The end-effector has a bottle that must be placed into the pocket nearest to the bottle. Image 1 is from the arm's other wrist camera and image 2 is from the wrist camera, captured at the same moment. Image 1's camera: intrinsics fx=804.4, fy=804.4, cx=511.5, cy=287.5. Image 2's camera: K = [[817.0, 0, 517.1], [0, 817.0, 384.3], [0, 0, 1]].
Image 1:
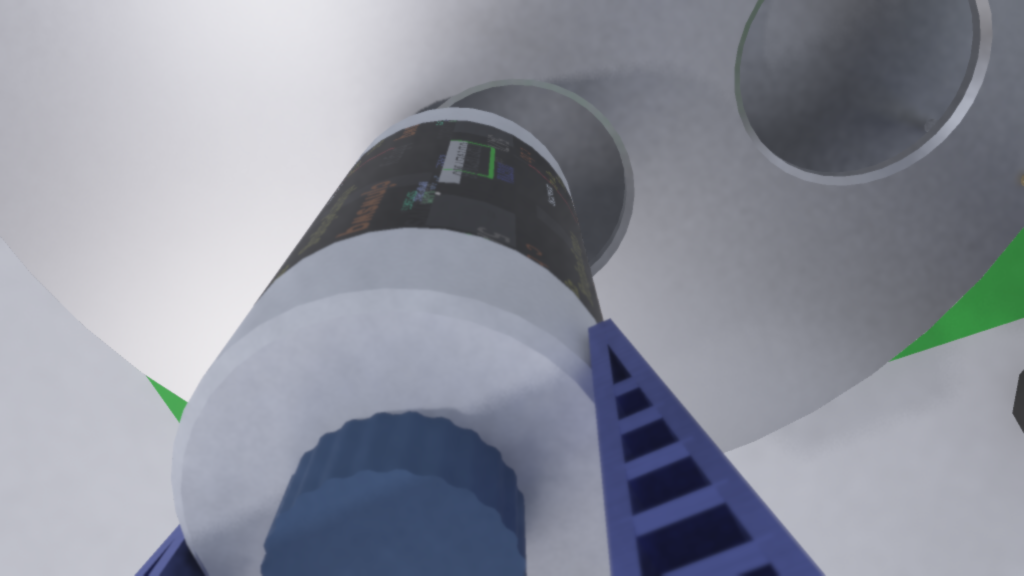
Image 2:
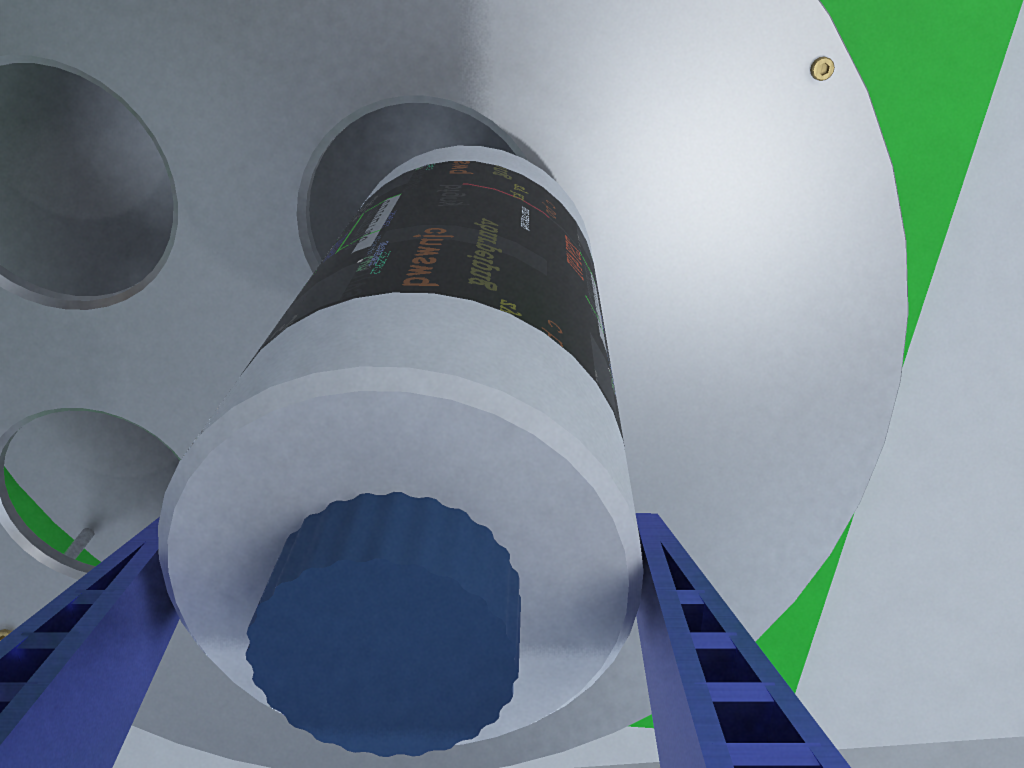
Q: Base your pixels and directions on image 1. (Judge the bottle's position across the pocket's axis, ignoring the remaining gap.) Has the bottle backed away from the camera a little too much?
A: Yes
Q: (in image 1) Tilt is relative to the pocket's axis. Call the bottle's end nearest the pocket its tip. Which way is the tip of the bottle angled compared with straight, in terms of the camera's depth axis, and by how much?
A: Away from the camera, 2.7°
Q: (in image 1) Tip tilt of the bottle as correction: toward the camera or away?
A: As correction, the tip should be tilted 2.7° toward the camera.
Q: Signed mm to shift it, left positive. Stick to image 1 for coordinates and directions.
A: -15.5 mm
